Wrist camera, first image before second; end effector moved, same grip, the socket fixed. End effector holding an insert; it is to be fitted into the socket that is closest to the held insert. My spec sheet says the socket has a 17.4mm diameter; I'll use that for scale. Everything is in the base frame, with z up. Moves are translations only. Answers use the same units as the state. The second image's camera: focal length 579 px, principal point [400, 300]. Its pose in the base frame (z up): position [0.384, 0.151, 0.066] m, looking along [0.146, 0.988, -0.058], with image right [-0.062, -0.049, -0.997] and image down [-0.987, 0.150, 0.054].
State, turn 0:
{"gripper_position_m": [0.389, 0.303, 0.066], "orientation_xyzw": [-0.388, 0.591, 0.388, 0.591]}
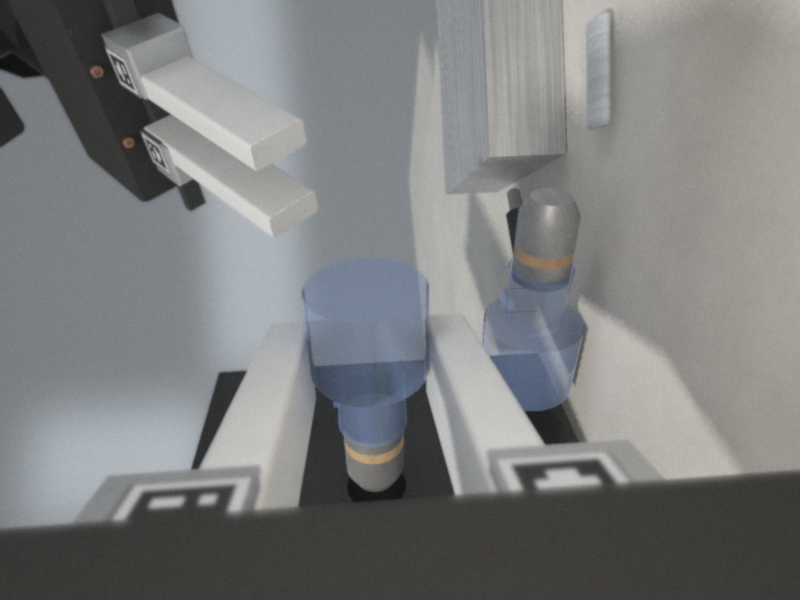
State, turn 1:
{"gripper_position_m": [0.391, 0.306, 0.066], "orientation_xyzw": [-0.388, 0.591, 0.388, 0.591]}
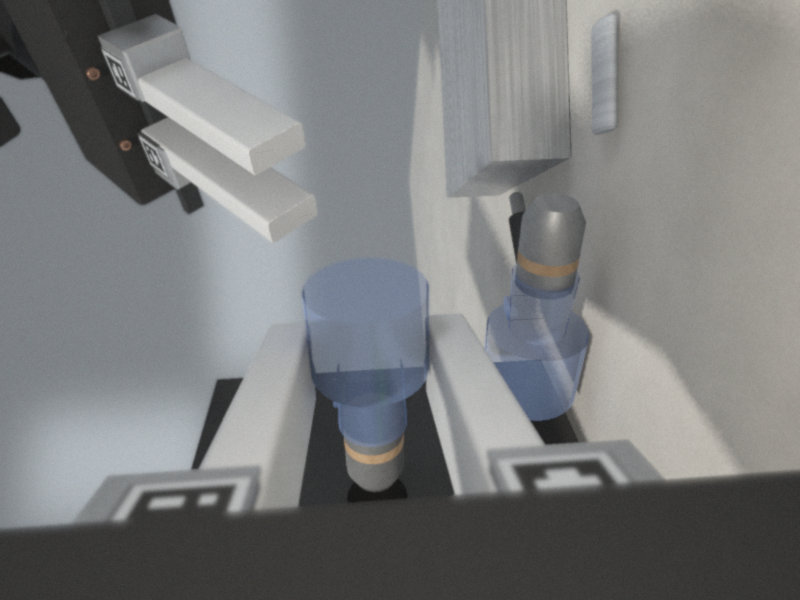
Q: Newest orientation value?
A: [-0.388, 0.591, 0.388, 0.591]
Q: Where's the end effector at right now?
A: [0.391, 0.306, 0.066]
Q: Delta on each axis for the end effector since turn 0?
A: [0.002, 0.003, 0.000]
